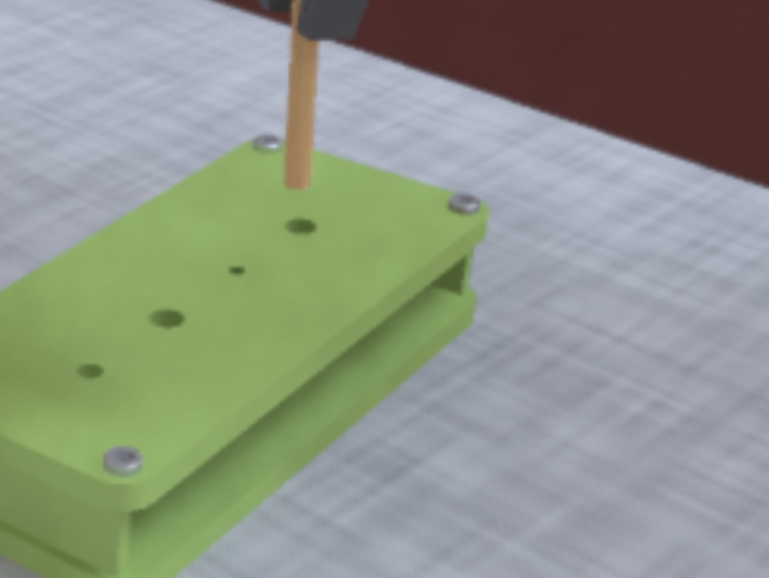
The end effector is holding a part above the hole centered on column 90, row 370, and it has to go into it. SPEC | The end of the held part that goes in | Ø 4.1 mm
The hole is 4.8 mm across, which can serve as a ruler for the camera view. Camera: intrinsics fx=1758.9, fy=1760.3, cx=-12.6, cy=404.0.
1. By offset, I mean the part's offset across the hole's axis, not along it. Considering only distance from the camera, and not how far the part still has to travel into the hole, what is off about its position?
It is too close to the camera
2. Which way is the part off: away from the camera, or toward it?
toward
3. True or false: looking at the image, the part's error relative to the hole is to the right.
True
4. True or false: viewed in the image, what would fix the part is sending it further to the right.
False
